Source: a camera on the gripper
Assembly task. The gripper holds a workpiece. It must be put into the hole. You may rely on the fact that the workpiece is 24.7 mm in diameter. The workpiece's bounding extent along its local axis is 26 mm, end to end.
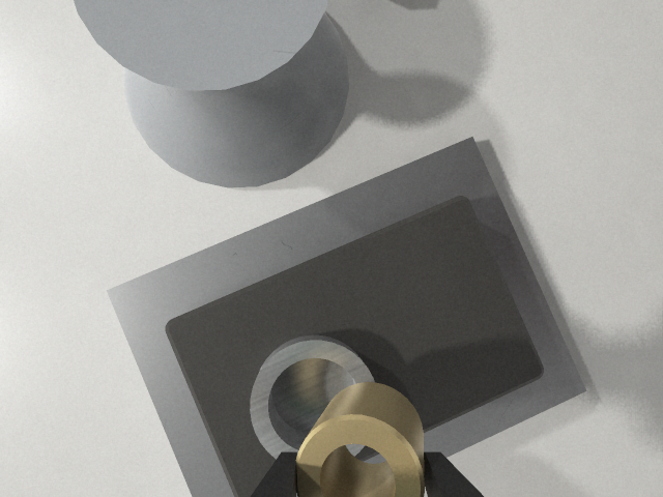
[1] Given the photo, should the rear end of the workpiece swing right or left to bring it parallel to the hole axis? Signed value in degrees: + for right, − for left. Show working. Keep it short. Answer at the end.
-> Leading end at x=371, y=433
20 mm back along its center line: x=360, y=469
If it were straight, that would be at x=386, y=467
The difference has a component of 25.5 px left
At about 5.05 px/mm, that's 25.5 / 5.05 = 5.0 mm
Its rear end leans asin(5.0 / 20) = 14° that way, so its leading end points right
Final answer: 14

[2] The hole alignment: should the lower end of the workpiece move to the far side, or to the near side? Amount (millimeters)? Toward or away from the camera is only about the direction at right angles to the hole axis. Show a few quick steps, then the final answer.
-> Leading end at x=371, y=433, hole at x=314, y=405
Gap along the axis ≈ 13.8 mm
Pushed straight in, it lands at x=363, y=416
Its miss has a component of 25.6 px to the far side
Scale that way ≈ 3.74 px/mm
Offset = 25.6 / 3.74 = 6.8 mm
Final answer: near side, 6.8 mm
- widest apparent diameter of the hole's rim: 95 px
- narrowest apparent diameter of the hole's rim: 92 px
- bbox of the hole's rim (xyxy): [268, 358, 361, 452]
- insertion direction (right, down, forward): [-0.05, 0.06, 1.00]
